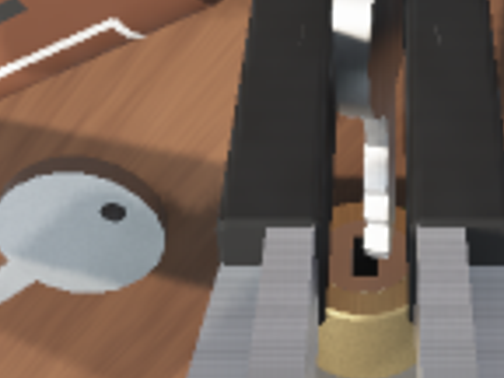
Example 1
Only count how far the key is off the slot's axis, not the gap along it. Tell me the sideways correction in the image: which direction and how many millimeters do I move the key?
Left, 1.8 mm
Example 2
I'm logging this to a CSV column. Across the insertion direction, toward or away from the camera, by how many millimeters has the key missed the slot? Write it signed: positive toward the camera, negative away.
3.1
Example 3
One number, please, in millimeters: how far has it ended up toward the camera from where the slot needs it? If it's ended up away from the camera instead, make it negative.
+3.1 mm
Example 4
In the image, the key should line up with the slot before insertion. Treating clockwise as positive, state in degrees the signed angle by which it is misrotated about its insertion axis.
+12°
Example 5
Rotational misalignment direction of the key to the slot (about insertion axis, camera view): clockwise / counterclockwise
clockwise
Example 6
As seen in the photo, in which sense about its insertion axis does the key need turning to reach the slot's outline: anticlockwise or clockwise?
anticlockwise
